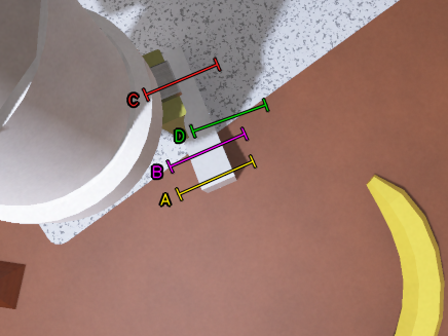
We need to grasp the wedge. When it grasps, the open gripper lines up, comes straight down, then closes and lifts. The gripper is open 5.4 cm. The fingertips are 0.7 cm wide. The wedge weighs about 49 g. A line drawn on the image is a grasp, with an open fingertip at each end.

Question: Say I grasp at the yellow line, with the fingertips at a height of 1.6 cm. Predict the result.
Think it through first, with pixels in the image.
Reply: Open fingertips: [179, 194] and [252, 161]
Way in: clear.
The fingers overlap it by 2.6 cm from their tips.
Width at the pads: 2.1 cm
Once gripped, the pads press on it head-on.
Weight: about 49 g
Center of mass: [200, 134], 3.2 cm horizontally from the middle of where it's gripped
The pads can hold that.
Answer: It's held firmly, and lifts cleanly.
